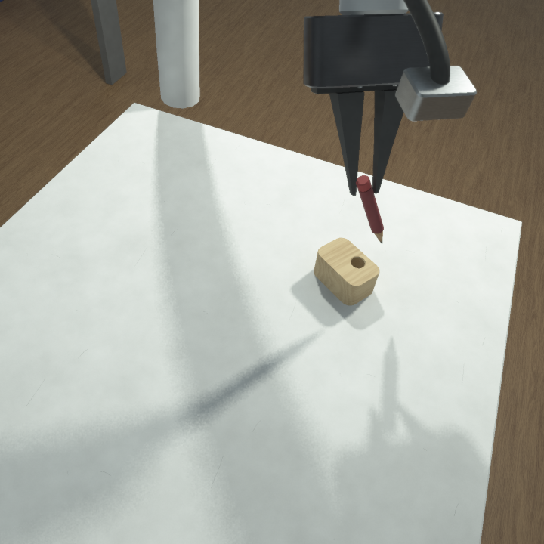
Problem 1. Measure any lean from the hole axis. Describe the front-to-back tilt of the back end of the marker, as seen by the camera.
Leaning toward the camera
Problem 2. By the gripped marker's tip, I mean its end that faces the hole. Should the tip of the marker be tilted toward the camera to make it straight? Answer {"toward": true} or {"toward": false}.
{"toward": true}
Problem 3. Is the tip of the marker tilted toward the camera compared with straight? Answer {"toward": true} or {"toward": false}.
{"toward": false}
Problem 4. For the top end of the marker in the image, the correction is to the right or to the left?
right
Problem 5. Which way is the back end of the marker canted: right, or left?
It's canted left.
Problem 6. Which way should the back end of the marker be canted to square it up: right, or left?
It should be canted right.
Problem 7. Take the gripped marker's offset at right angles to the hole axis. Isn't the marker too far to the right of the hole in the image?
Yes
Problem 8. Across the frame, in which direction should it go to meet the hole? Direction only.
left
